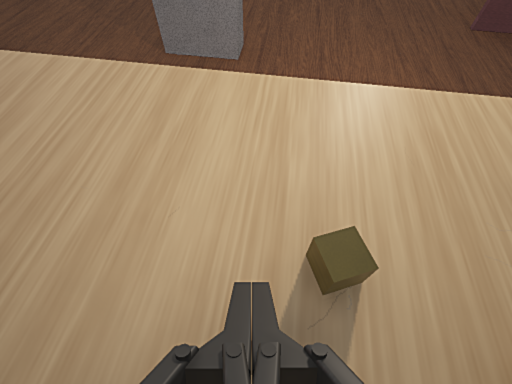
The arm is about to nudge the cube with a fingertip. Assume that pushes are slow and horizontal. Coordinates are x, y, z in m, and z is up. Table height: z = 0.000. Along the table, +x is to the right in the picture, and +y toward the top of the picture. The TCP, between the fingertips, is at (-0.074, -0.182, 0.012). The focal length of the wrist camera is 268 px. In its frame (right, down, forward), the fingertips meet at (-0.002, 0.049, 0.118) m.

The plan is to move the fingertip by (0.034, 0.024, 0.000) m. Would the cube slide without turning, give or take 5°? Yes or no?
No

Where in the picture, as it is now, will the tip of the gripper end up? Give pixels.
(321, 251)
